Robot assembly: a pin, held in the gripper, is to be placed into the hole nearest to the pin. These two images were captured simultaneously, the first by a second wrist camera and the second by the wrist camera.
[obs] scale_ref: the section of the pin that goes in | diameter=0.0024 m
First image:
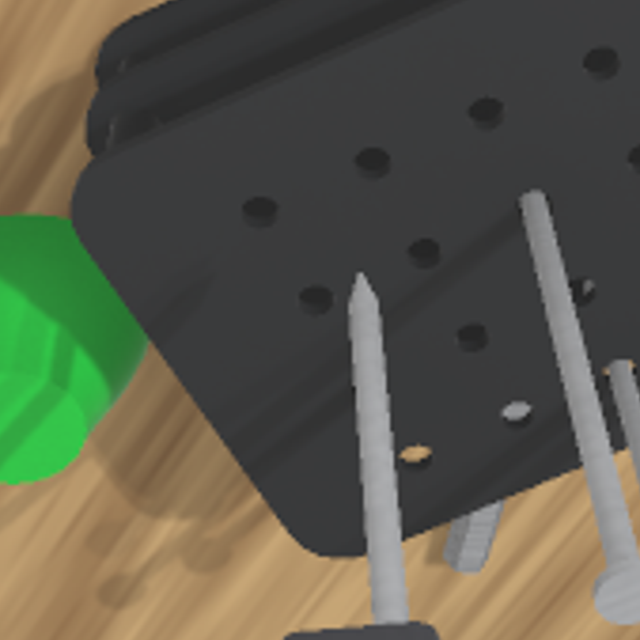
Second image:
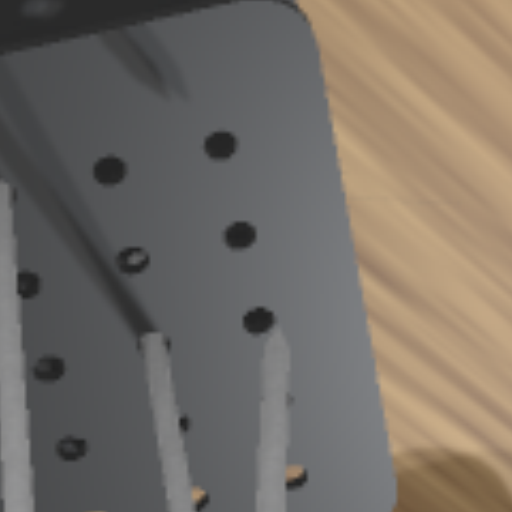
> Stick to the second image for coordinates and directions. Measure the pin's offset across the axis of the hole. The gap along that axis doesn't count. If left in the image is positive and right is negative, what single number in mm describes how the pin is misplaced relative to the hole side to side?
-1.3 mm

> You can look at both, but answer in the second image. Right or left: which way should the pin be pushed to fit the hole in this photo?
It should be pushed to the left.

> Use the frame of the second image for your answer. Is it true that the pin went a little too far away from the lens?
No

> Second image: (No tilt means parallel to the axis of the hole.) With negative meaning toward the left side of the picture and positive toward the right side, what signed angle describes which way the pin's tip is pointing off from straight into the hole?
+10°

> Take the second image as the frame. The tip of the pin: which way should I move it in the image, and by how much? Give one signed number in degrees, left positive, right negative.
10°

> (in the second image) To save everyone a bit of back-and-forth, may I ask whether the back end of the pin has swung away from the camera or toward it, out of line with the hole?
Toward

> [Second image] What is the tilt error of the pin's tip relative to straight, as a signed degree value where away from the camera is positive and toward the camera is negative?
+4°

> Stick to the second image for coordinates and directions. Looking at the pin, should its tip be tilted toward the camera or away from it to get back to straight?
toward
